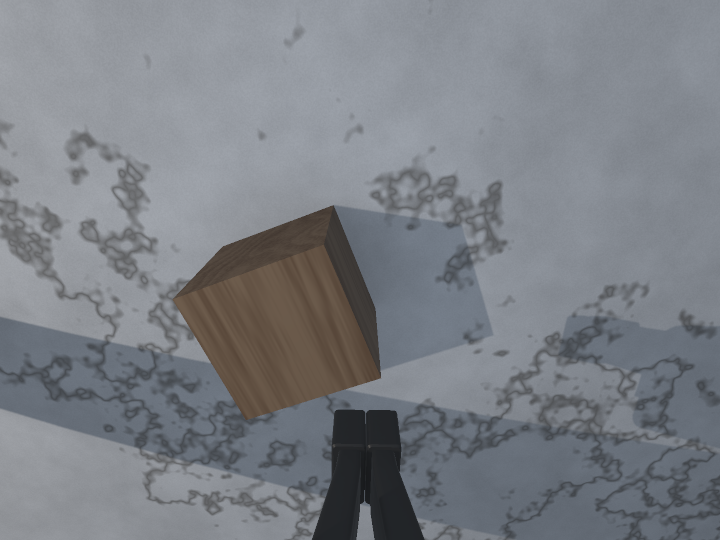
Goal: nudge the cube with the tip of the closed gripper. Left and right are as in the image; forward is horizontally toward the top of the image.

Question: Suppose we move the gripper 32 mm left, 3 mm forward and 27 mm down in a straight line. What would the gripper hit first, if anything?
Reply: Nothing
